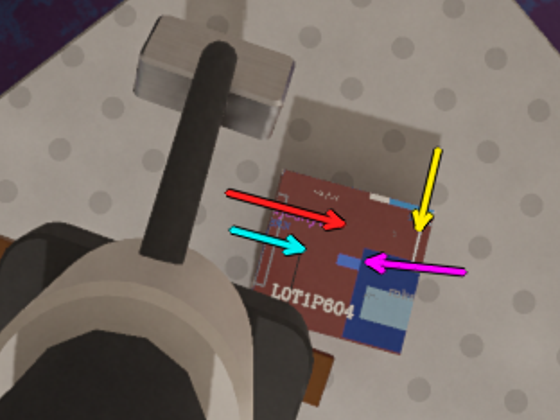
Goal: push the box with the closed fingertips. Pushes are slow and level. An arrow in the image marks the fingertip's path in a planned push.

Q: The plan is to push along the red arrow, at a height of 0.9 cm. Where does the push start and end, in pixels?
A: From [228, 192] to [341, 223]

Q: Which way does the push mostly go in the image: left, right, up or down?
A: right

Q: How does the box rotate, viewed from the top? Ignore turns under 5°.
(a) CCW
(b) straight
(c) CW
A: c
